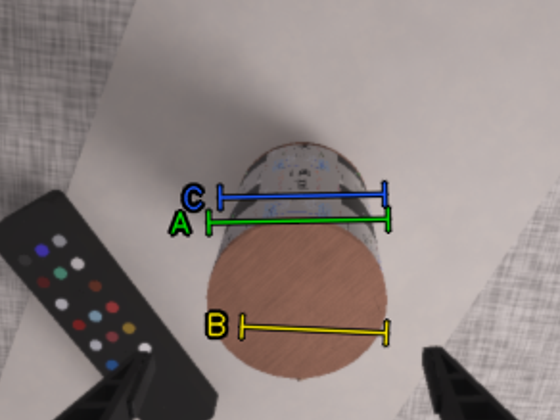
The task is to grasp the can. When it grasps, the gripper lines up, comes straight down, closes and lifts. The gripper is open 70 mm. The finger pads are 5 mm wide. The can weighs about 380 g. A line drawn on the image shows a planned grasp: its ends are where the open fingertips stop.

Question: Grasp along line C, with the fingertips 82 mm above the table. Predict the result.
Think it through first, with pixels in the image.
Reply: Open fingertips: (220, 197) and (384, 194)
Way in: clear.
The fingers overlap it by 28 mm from their tips.
They meet a corner or a slope.
That's too steep for friction to hold.
Answer: It slips out as the fingers close.
